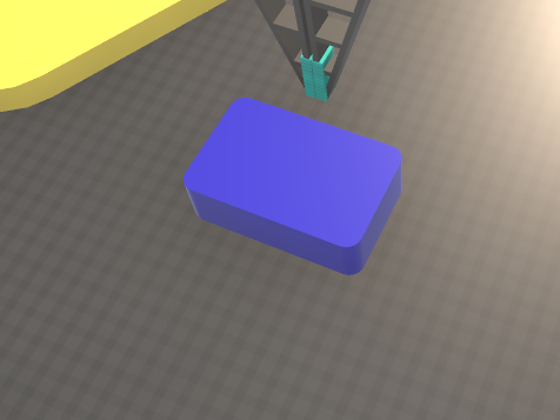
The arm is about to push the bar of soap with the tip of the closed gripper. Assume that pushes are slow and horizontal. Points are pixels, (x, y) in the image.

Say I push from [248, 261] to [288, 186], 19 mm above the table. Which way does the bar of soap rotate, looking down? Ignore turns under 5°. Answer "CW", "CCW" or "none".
none
